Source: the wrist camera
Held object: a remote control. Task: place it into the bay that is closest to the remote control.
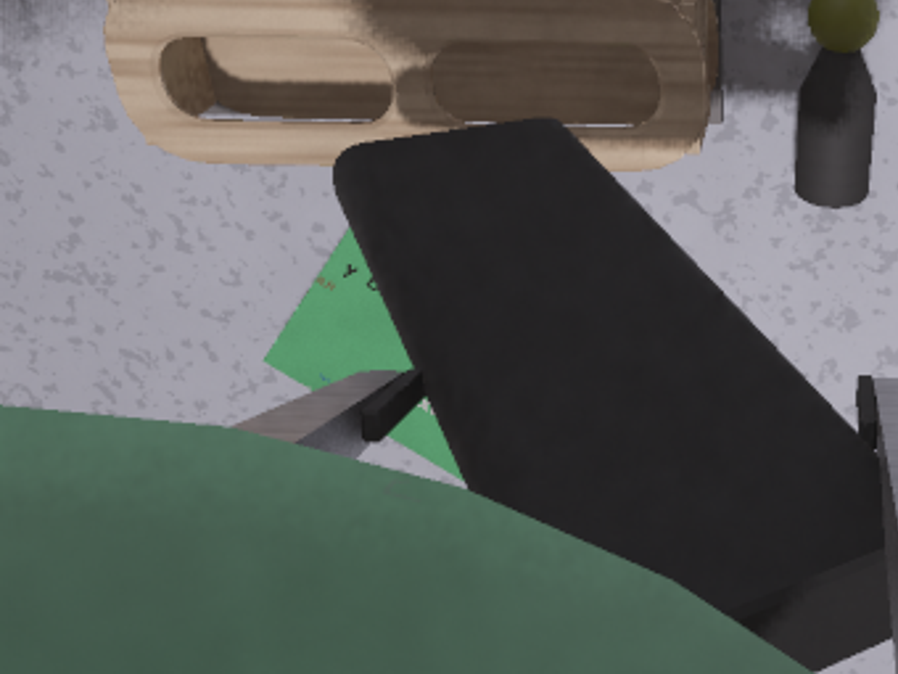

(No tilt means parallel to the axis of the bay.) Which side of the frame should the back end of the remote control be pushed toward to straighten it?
Left
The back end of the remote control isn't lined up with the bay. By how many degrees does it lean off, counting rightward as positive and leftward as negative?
+31°
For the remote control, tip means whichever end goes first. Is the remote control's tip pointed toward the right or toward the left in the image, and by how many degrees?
Toward the left, 31°
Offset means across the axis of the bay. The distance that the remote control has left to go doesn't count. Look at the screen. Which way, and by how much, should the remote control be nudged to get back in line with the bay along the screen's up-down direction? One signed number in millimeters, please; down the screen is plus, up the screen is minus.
-2.7 mm
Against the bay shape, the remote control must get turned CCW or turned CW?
CCW
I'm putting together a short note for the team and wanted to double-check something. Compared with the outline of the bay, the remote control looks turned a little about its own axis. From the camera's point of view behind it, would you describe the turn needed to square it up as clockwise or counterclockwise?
Counterclockwise
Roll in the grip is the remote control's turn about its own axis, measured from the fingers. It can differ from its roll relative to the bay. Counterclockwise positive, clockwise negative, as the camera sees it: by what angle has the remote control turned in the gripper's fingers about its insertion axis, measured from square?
-3°
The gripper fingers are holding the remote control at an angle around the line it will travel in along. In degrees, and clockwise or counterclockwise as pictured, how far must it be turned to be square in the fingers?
3 degrees, counterclockwise
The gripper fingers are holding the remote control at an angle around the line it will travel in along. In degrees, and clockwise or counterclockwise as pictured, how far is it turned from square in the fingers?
3 degrees, clockwise
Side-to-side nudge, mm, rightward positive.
9.6 mm
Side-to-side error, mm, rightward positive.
-9.6 mm
